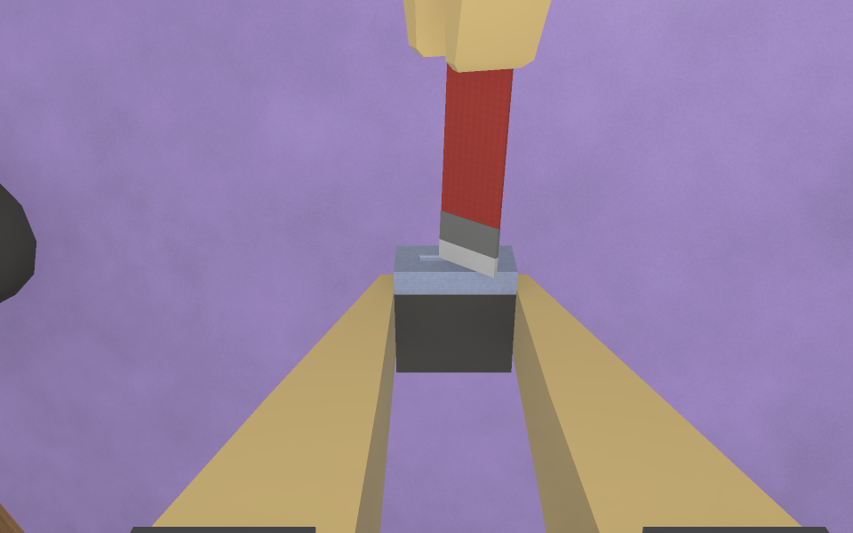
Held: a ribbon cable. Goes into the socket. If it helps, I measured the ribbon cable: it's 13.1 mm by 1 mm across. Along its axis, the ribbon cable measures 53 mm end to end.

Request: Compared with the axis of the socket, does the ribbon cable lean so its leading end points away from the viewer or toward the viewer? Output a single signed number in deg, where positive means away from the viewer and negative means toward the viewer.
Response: 0

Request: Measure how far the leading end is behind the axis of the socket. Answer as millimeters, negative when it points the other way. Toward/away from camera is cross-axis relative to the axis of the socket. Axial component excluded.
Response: -4.2

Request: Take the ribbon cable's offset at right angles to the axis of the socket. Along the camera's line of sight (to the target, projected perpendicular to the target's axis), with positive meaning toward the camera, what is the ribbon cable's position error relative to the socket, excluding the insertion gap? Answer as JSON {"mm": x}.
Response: {"mm": 4.2}

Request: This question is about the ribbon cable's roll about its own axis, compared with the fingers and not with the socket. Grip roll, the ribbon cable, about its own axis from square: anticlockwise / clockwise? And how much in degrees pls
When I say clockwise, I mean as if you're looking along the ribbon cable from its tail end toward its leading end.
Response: Anticlockwise, 27°

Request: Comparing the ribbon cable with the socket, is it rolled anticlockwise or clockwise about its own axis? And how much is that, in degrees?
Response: Clockwise, 38°

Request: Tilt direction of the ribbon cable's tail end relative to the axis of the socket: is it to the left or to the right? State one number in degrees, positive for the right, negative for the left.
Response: 2

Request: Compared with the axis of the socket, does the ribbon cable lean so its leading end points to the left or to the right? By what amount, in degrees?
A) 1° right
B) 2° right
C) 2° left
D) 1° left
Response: C

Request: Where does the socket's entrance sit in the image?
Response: [454, 258]

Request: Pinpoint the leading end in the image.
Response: [466, 266]

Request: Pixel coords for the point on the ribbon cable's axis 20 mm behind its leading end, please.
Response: [472, 168]

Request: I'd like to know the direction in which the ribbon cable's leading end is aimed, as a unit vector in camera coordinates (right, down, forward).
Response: [-0.03, 0.89, 0.46]

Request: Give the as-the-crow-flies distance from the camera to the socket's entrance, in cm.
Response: 13.8 cm

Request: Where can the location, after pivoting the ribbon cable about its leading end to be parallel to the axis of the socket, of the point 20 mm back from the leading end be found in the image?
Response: [469, 168]

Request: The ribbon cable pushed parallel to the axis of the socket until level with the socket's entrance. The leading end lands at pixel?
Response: [466, 267]
